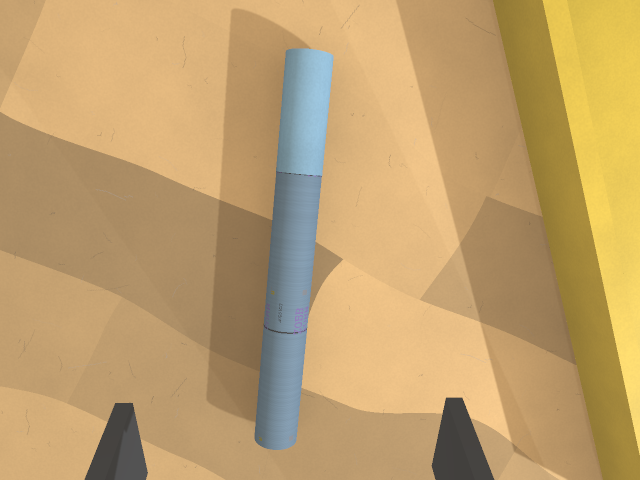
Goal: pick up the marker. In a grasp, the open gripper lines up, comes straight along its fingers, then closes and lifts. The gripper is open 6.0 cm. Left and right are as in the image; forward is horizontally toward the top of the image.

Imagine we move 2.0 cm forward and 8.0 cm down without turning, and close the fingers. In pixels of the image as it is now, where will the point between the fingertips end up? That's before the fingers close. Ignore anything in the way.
[293, 258]

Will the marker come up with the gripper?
Yes.
